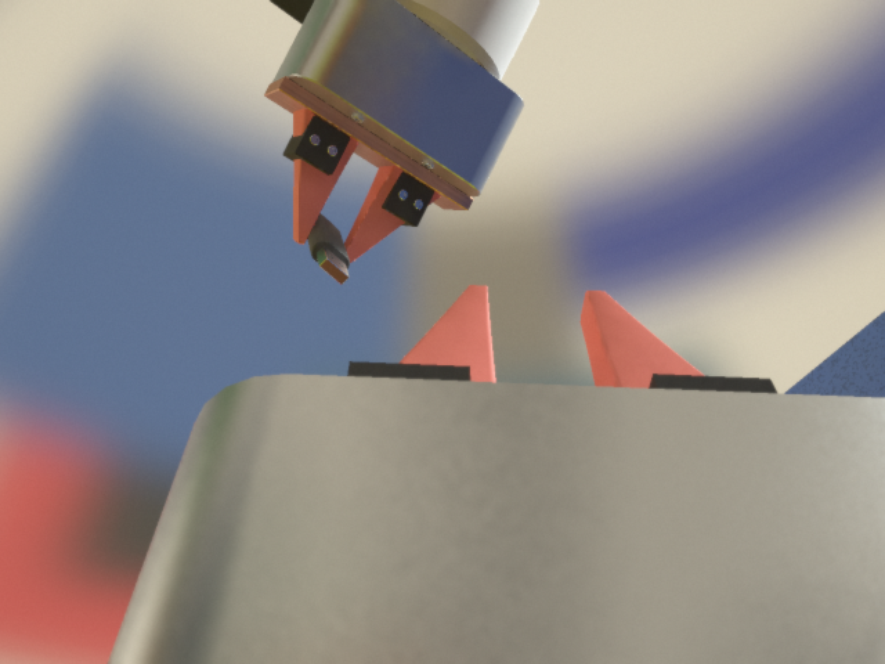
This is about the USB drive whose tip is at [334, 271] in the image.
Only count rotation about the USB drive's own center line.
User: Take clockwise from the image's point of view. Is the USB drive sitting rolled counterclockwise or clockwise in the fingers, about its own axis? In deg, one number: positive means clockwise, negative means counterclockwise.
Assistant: 12
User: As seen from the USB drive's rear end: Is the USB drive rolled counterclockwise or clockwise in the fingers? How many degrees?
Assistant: 12 degrees counterclockwise
